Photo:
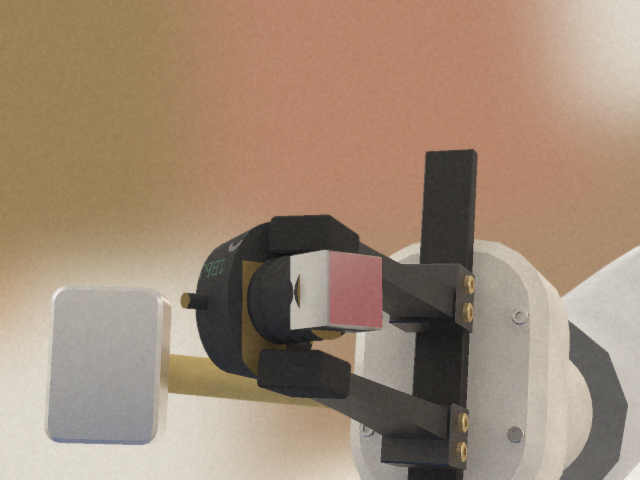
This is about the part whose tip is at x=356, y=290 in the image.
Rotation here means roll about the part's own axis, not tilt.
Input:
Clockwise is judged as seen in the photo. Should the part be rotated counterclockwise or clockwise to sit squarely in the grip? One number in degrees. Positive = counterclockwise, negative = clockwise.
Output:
-5.8

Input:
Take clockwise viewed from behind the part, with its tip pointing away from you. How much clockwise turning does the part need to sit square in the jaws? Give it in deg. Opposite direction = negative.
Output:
-5.8

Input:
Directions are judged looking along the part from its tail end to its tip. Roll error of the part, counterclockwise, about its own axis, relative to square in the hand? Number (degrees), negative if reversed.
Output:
-5.8

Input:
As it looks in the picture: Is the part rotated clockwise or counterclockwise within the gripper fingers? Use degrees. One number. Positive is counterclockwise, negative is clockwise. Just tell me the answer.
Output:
5.8
